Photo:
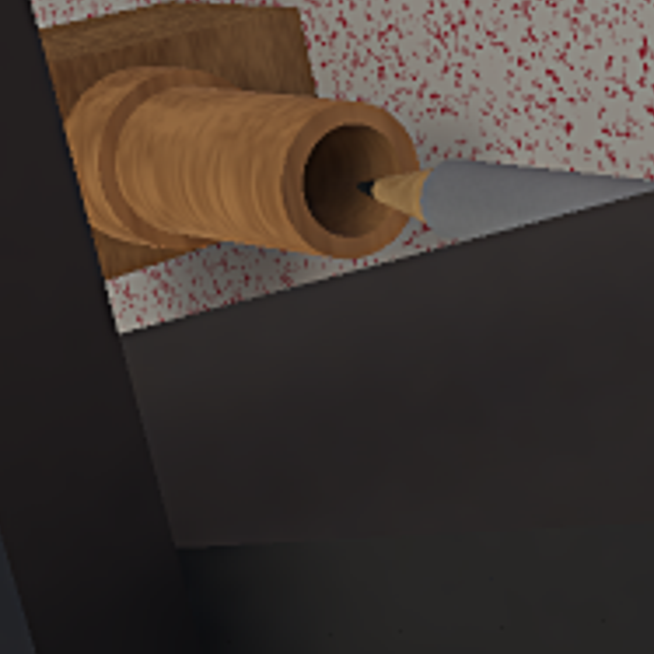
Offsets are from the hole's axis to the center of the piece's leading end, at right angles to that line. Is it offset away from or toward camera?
Toward
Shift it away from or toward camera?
Away
